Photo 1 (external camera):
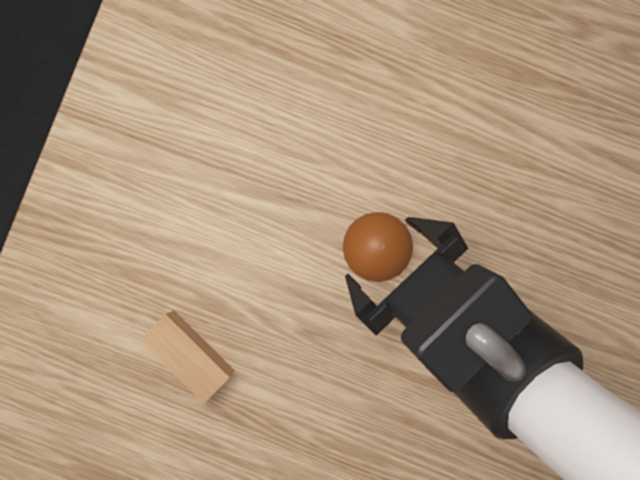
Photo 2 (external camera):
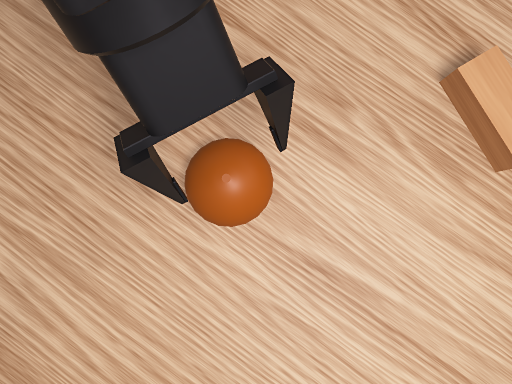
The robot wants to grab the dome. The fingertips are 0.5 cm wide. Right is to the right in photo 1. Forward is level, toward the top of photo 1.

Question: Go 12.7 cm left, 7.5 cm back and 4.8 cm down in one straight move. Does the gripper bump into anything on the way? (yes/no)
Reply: yes
